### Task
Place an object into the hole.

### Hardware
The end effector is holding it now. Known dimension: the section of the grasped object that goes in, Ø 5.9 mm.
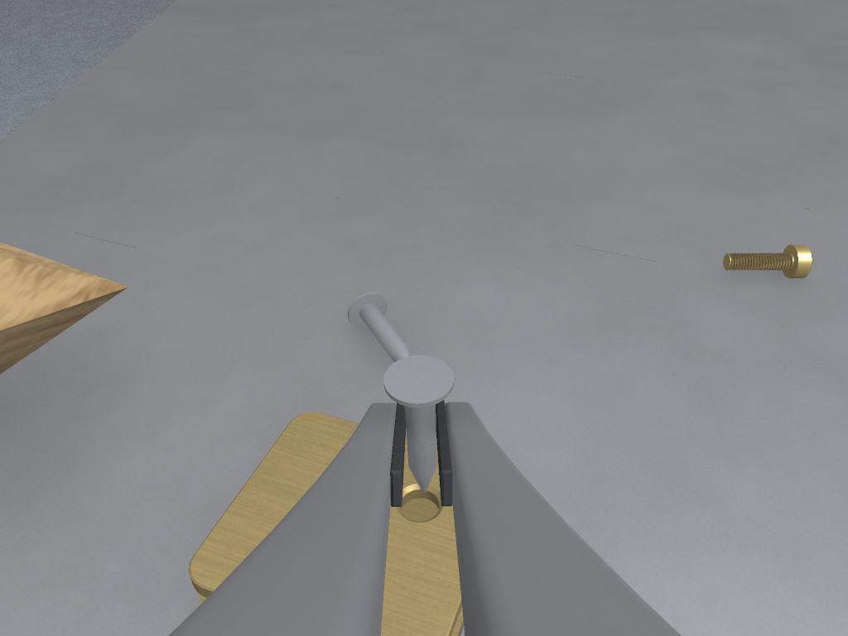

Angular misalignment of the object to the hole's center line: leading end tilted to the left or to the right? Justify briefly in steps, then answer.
Leading end at [424, 491]
30 mm back along its center line: [419, 388]
If it were straight, that would be at [423, 387]
The difference has a component of 4.6 px to the left
At about 5.4 px/mm, that's 4.6 / 5.4 = 0.9 mm
Its top leans asin(0.9 / 30) = 2° that way, so its leading end points to the right
=> right
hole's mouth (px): [419, 502]
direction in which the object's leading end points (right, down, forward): [0.03, 0.78, 0.62]
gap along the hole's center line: 3.8 mm
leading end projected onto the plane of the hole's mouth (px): [424, 502]
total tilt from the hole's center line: 2°
